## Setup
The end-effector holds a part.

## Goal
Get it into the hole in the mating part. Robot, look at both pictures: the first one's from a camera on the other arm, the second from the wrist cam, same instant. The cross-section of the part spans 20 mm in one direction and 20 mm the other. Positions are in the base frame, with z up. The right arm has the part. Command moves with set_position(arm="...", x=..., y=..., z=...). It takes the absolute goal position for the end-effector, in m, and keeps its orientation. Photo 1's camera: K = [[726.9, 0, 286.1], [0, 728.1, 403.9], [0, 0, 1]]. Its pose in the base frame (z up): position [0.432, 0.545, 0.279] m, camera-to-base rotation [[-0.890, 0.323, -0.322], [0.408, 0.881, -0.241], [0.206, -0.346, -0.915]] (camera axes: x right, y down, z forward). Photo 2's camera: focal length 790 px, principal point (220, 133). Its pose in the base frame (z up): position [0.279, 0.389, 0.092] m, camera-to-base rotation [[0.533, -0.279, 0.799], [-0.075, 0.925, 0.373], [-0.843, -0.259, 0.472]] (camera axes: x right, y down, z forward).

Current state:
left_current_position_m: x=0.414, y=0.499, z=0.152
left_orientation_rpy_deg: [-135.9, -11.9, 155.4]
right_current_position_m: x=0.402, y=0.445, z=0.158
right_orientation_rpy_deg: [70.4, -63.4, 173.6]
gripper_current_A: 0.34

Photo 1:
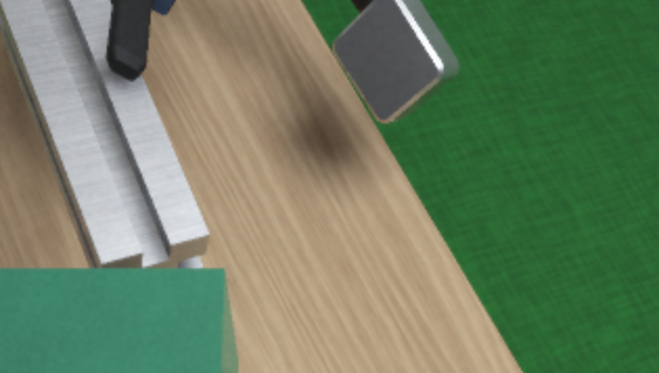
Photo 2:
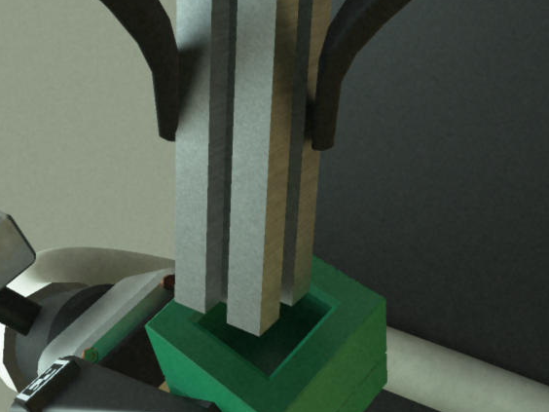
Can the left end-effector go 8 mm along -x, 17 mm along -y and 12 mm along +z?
set_position(arm="left", x=0.406, y=0.482, z=0.164)
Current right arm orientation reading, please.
[70.4, -63.4, 173.6]
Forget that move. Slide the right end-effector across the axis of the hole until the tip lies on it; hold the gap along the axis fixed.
set_position(arm="right", x=0.405, y=0.444, z=0.156)
